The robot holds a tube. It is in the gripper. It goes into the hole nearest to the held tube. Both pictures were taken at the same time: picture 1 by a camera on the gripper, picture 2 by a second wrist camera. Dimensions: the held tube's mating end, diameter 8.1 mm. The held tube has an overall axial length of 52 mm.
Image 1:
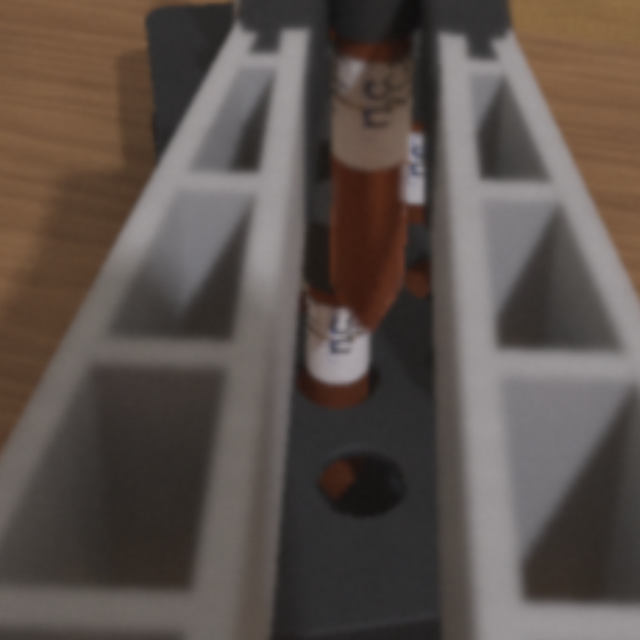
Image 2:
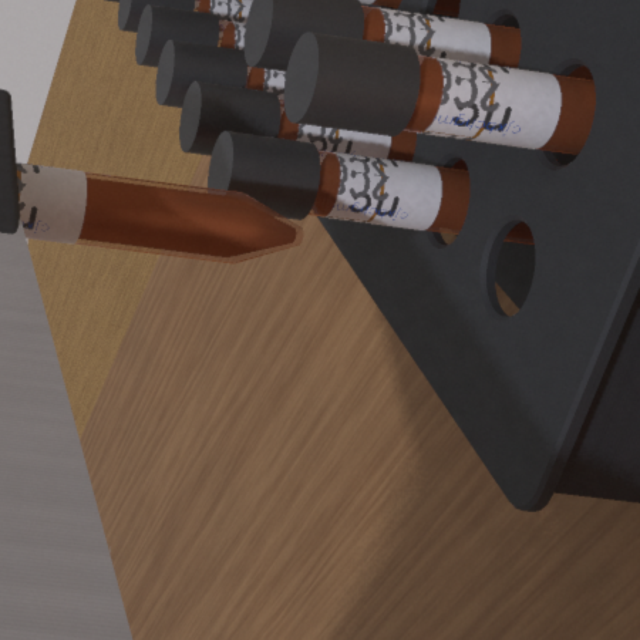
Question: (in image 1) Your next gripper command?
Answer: Move the tube 1 mm towards the camera. Then slide it straight in.
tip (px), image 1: (365, 328)
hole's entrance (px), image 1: (362, 480)
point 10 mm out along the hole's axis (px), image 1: (363, 421)
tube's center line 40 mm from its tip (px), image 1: (374, 28)
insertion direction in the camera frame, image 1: [-0.02, 0.85, 0.53]
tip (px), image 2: (300, 236)
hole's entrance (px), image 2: (506, 267)
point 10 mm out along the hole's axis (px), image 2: (421, 256)
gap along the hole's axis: 24 mm
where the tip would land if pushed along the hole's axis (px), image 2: (502, 263)
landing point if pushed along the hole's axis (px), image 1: (360, 473)
